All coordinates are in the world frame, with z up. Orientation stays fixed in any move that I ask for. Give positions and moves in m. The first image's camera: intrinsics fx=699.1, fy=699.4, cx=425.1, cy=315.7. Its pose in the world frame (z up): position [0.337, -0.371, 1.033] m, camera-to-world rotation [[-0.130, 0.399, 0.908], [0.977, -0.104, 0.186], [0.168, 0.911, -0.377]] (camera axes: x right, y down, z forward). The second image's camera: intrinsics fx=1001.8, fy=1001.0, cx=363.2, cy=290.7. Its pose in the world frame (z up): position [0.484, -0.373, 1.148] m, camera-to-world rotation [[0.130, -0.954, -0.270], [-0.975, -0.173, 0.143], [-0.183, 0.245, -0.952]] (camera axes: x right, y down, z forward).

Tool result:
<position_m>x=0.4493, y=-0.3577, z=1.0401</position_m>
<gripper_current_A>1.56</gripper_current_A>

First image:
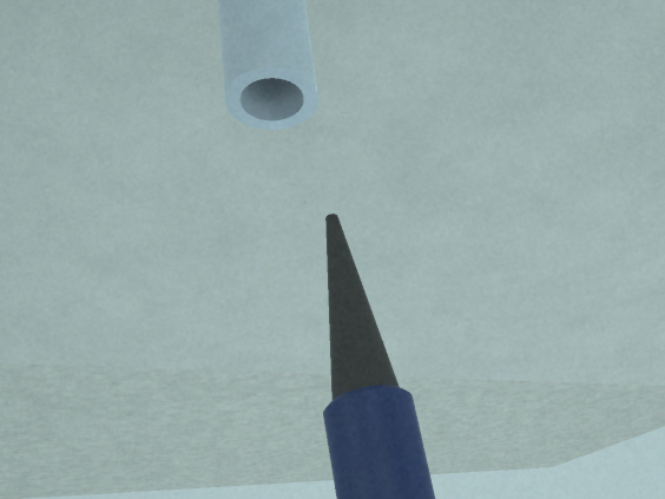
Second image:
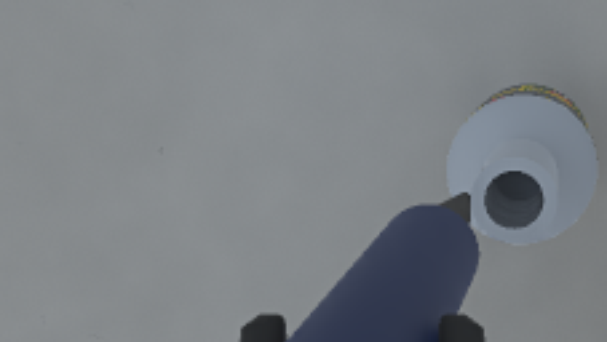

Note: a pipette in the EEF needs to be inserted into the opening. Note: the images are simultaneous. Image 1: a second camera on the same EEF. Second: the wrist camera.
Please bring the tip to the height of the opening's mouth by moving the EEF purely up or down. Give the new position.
x=0.4493, y=-0.3577, z=1.0142
